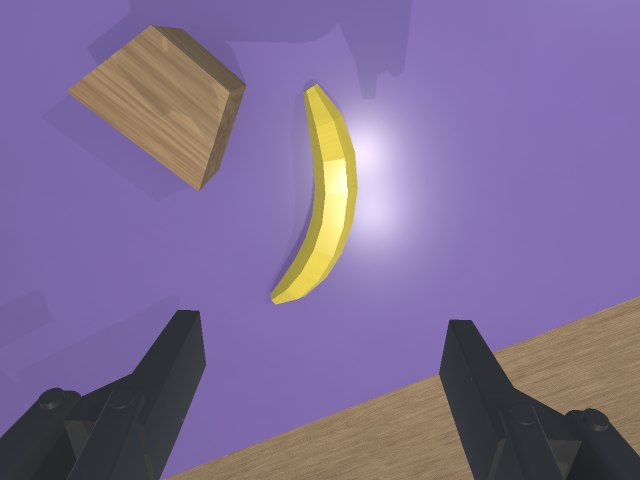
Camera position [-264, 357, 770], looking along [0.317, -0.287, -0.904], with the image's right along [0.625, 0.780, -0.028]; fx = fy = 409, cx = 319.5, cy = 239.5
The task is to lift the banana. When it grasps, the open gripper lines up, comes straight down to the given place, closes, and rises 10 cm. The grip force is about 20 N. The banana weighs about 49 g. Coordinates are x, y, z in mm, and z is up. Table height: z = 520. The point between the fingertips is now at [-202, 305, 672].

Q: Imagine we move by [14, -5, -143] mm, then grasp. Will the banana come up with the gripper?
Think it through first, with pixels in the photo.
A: Open fingertips: [277, 211] and [392, 215]
Their height above the table: 8 mm
Way in: clear.
The fingers overlap it by 14 mm from their tips.
Width at the pads: 28 mm
Once gripped, the pads press on it about 5° from head-on.
Weight: about 49 g
Center of mass: [322, 215], 6 mm horizontally from the middle of where it's gripped
The pads can hold that.
Answer: Yes
